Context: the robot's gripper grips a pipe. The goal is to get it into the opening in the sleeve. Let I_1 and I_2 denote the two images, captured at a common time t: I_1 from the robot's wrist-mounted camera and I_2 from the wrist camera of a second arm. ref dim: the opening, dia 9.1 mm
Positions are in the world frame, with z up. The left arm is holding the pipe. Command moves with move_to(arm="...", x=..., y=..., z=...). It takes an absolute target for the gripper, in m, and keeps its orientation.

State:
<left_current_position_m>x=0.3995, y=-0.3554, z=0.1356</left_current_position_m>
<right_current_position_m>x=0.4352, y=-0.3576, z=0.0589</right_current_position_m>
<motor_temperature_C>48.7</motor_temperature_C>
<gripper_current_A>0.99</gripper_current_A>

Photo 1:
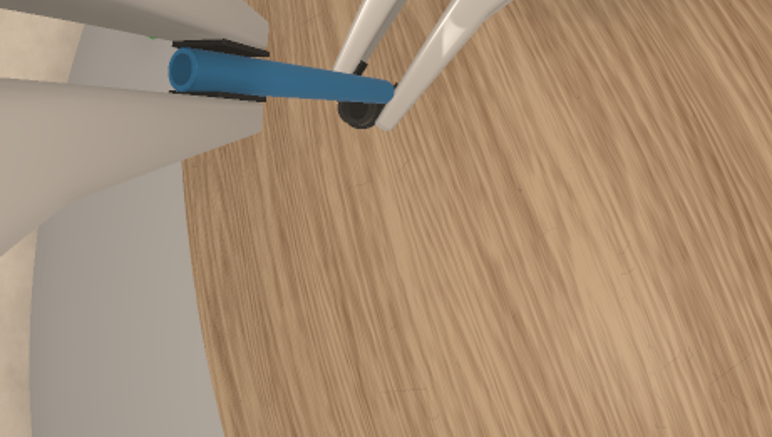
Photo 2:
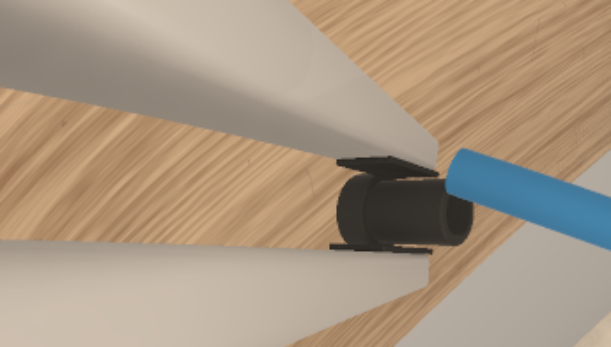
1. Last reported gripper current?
0.99 A

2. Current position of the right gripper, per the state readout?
x=0.4352, y=-0.3576, z=0.0589

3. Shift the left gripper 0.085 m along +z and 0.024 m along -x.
move_to(arm="left", x=0.3755, y=-0.3554, z=0.2206)
